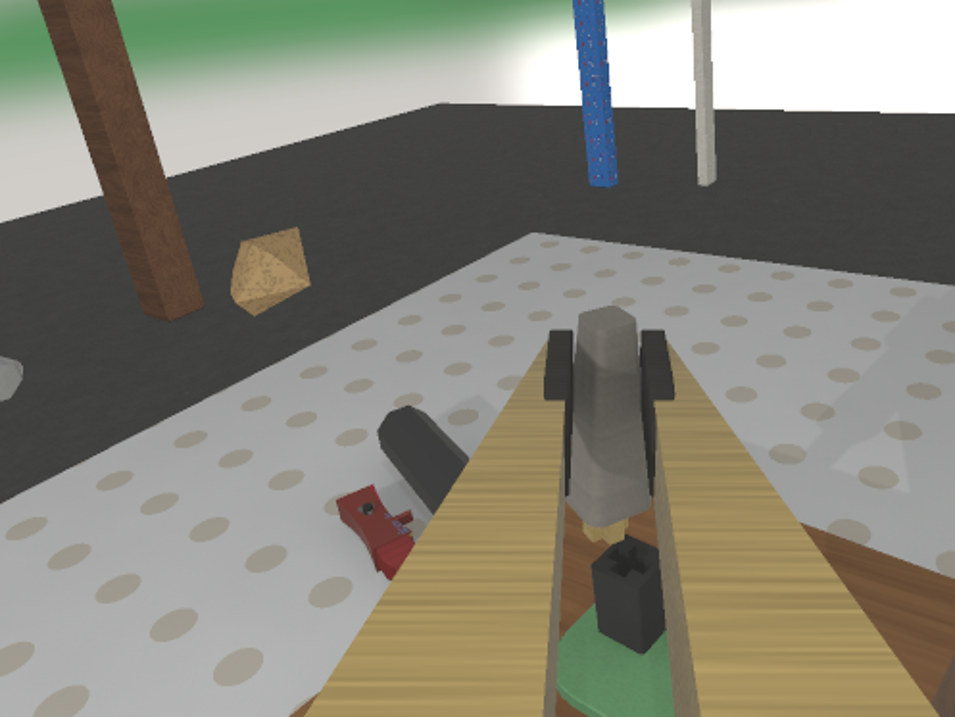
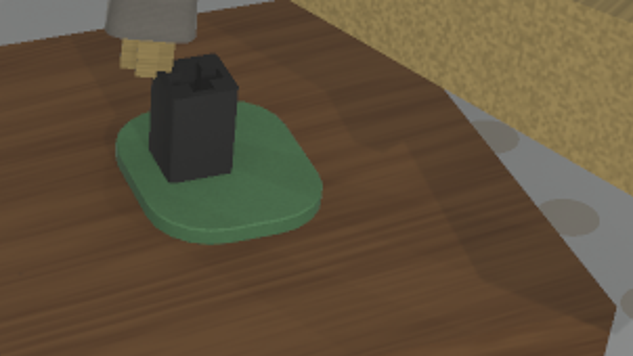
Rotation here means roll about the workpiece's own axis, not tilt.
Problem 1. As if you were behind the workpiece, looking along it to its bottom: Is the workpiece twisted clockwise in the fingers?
no
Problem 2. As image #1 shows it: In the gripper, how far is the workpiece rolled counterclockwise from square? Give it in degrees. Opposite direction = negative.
31
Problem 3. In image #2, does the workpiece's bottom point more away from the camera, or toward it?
away
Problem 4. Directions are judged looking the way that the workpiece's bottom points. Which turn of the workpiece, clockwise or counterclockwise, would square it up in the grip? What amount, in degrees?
clockwise, 31 deg
